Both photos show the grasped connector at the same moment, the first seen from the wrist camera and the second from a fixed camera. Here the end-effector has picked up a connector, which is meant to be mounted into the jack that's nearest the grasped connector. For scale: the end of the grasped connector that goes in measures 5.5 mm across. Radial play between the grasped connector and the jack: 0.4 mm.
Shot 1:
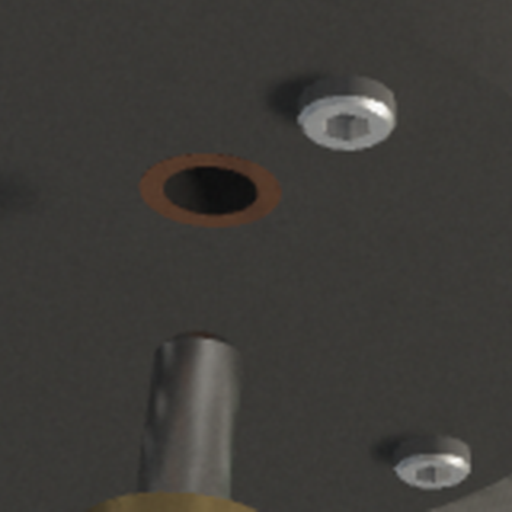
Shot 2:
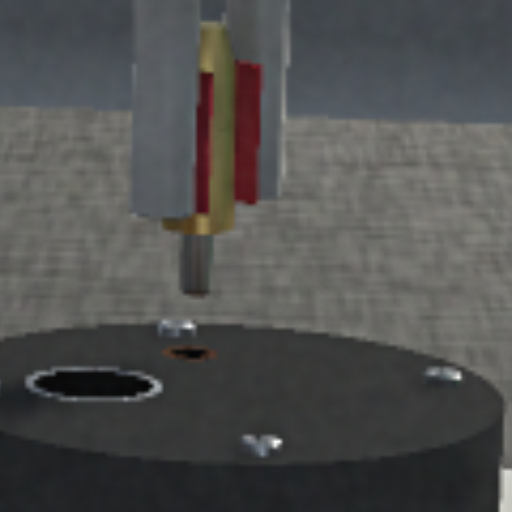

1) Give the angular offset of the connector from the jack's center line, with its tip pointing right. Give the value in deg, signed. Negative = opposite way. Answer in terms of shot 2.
0.7

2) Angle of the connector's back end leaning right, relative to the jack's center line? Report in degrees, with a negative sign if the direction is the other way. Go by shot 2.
-0.7

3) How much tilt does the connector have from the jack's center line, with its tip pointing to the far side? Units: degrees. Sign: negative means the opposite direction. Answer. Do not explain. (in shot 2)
0.3

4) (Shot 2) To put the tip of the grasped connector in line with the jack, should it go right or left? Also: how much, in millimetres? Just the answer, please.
left, 0.6 mm

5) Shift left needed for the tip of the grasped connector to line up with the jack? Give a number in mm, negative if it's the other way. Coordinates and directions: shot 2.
0.6
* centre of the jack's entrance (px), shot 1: [210, 190]
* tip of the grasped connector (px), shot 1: [200, 345]
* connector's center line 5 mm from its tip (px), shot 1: [190, 428]
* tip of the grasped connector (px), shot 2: [196, 293]
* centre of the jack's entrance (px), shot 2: [190, 353]
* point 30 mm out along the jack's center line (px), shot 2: [196, 172]
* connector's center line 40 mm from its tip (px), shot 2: [201, 50]
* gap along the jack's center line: 10.1 mm
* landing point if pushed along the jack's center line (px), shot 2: [194, 353]
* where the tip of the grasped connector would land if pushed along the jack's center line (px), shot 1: [215, 195]
